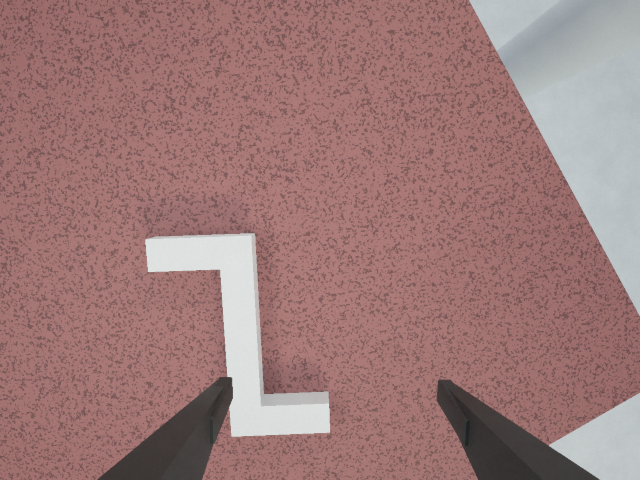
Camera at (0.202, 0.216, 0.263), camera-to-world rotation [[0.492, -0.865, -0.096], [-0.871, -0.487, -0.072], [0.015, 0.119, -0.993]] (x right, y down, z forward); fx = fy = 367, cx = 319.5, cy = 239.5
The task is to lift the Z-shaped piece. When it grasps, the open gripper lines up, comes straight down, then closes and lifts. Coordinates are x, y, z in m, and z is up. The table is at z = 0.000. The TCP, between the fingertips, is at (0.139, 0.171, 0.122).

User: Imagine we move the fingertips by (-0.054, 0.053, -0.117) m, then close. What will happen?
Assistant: It's held firmly, and lifts cleanly.

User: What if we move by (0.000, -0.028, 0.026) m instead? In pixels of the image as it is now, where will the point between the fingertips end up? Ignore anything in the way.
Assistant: (411, 466)

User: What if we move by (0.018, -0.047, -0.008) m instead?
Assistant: (450, 394)

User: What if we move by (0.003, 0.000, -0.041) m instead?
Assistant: (333, 343)

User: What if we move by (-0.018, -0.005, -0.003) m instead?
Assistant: (324, 426)

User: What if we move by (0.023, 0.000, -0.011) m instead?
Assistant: (360, 332)

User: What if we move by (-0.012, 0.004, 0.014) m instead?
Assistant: (313, 431)

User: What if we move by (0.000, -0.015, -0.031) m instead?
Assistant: (358, 370)

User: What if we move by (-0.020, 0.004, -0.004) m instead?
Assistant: (303, 418)
